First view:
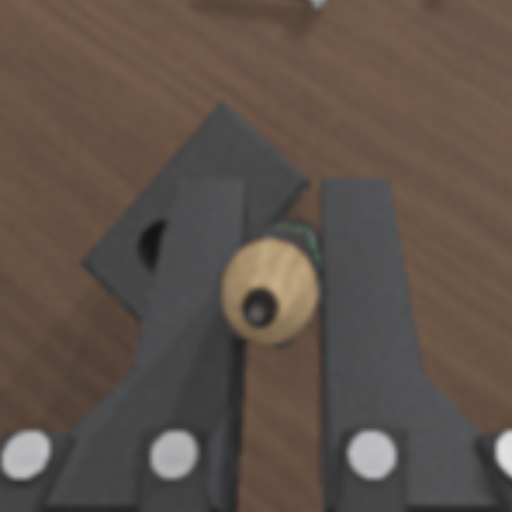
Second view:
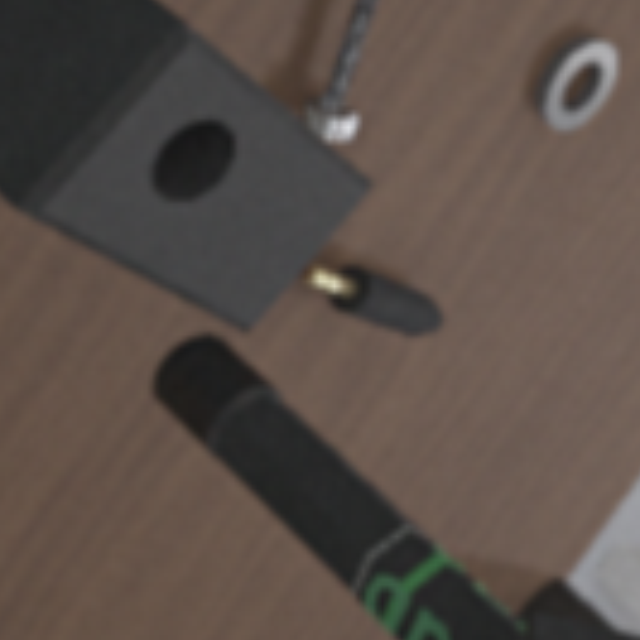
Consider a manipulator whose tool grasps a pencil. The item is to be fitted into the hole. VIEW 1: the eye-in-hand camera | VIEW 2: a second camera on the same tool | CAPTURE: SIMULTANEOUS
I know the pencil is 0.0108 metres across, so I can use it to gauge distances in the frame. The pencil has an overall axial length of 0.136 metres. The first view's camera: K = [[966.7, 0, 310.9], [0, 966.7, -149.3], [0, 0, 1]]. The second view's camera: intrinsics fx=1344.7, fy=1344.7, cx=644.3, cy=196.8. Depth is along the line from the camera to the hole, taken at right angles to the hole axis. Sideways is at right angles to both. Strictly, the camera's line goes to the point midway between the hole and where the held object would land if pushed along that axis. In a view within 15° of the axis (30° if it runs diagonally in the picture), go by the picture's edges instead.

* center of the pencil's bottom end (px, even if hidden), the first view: (295, 245)
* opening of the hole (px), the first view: (163, 247)
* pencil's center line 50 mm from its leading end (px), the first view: (288, 257)
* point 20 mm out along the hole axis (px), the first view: (148, 251)
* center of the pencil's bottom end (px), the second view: (185, 364)
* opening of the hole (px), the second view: (194, 161)
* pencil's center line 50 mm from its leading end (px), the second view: (451, 623)
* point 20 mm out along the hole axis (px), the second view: (300, 252)
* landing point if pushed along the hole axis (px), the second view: (170, 349)
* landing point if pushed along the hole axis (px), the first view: (295, 244)
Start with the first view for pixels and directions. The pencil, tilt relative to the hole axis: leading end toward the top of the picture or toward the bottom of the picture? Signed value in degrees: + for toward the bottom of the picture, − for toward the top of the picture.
0
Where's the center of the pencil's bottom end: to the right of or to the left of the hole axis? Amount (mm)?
right, 28.3 mm
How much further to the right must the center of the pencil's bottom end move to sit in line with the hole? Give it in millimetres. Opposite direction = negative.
-28.3
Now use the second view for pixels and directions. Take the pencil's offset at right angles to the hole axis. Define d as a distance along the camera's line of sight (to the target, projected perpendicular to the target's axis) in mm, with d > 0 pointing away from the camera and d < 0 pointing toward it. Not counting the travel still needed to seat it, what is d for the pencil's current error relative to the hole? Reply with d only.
21.8
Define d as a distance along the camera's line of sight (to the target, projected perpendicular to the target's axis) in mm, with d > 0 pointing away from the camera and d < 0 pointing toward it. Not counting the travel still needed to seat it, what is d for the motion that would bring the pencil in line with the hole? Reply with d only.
-21.8
